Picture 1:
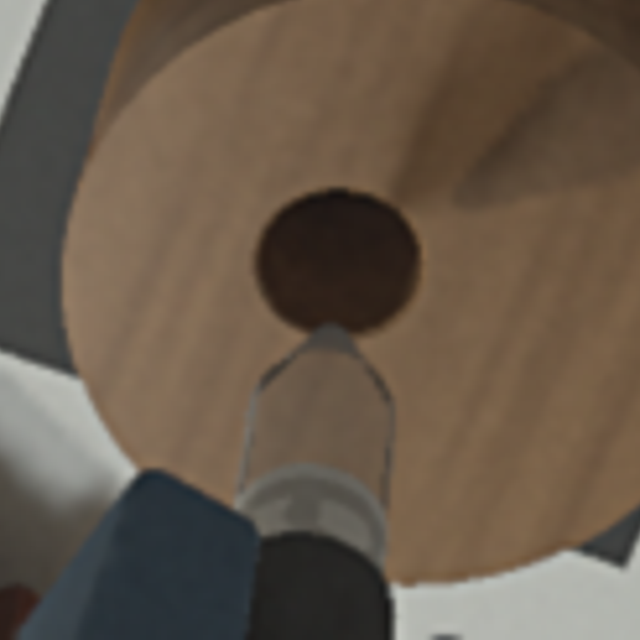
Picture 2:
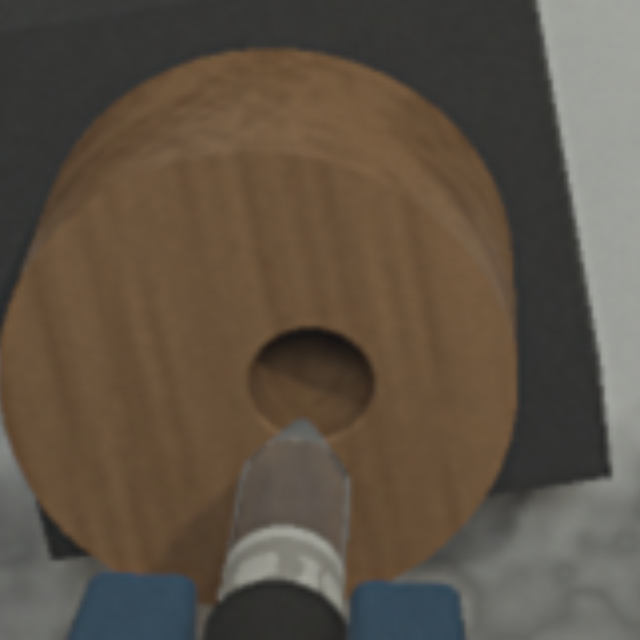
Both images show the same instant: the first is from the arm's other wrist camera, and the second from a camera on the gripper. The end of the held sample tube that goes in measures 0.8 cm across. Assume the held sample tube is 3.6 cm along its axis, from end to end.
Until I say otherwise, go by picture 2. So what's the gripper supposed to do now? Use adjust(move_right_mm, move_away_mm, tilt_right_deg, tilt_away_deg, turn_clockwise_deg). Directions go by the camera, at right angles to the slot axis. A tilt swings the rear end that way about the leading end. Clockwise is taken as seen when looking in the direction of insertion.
adjust(0.3, 0.5, 0, 0, 0)
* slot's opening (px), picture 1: (340, 264)
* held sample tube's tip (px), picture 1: (331, 340)
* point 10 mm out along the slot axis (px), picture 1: (328, 362)
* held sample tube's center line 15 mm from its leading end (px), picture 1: (311, 504)
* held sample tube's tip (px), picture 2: (301, 430)
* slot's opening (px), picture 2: (310, 385)
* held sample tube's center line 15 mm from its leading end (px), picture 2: (286, 557)
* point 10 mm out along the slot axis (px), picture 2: (302, 461)
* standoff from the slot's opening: 7.0 mm
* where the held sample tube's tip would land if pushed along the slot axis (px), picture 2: (307, 379)
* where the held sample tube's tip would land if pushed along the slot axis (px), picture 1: (338, 273)
